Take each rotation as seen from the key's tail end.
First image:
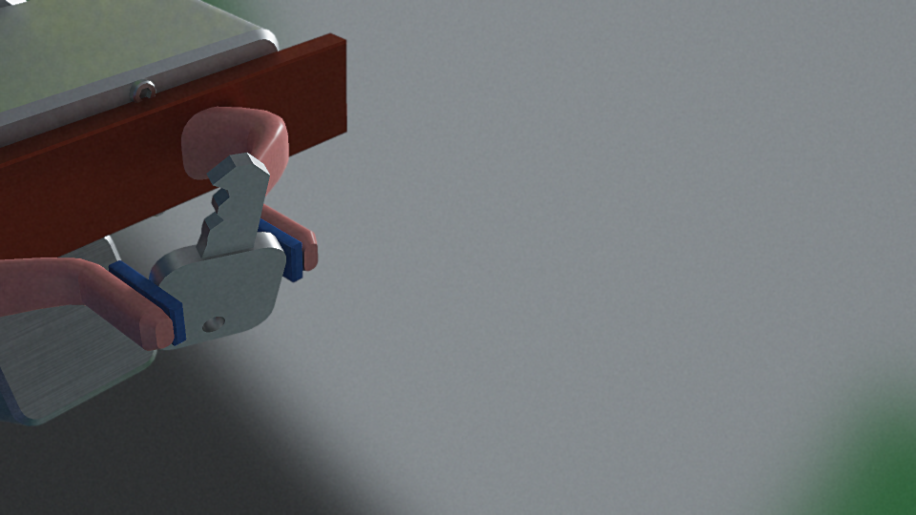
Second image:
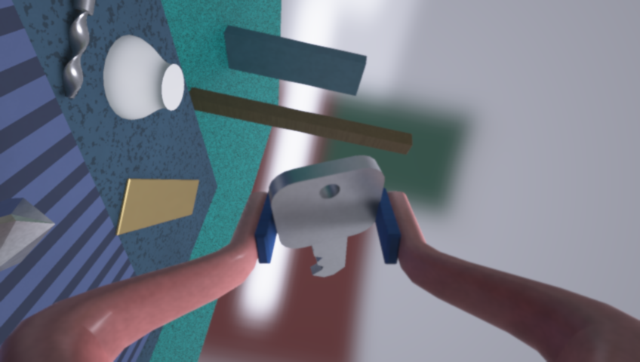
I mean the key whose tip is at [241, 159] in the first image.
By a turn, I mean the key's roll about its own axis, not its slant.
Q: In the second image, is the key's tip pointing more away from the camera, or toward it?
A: Away
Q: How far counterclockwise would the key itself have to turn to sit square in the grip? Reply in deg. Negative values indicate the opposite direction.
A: -16
